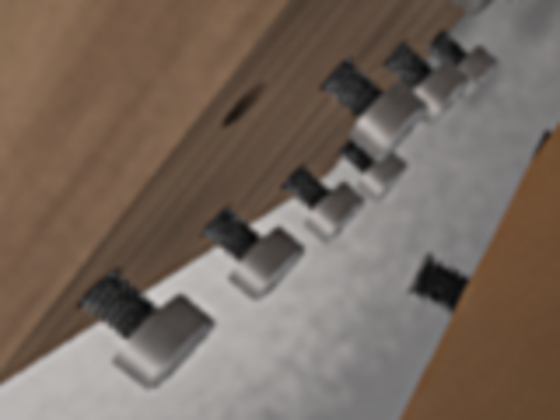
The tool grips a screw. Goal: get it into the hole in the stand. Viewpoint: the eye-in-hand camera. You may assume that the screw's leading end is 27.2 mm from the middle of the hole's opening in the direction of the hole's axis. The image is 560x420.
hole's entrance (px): [244, 104]
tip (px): [417, 273]
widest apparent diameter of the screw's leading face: 51 px
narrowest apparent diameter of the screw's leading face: 3 px
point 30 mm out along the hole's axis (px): [444, 278]
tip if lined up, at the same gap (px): [426, 262]
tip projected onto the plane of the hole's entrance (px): [228, 110]
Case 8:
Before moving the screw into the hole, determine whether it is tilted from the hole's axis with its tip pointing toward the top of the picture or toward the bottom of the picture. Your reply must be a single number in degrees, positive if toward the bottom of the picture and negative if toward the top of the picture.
14.8
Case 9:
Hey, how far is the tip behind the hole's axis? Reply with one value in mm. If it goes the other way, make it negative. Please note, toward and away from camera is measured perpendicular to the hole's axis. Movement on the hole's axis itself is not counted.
-4
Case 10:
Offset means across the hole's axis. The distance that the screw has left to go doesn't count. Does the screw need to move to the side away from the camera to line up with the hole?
Yes
